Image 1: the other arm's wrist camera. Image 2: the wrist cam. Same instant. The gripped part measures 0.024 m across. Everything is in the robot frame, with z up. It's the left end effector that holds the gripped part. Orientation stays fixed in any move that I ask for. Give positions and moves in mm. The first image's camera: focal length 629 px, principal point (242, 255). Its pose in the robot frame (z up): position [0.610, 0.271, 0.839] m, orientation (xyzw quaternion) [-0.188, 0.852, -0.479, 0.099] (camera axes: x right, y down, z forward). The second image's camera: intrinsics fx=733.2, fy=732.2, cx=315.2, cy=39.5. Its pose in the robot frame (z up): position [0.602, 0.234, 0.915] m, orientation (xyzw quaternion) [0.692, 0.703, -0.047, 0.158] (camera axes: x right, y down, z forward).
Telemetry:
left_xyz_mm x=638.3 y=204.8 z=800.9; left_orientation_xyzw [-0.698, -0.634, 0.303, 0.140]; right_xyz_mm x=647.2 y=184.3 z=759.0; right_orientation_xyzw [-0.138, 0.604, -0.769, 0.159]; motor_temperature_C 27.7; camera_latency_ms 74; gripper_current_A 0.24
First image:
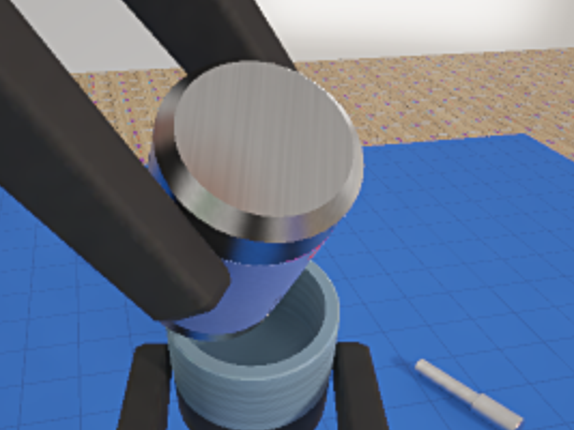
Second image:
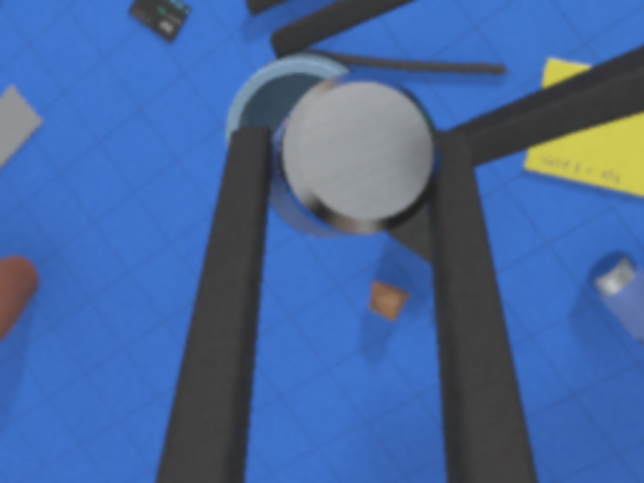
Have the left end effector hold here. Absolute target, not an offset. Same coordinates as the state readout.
x=638.3 y=204.8 z=800.9

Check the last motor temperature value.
27.7 C

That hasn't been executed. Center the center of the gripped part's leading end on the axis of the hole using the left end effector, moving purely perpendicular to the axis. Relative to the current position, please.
x=-5.8 y=-5.0 z=0.7
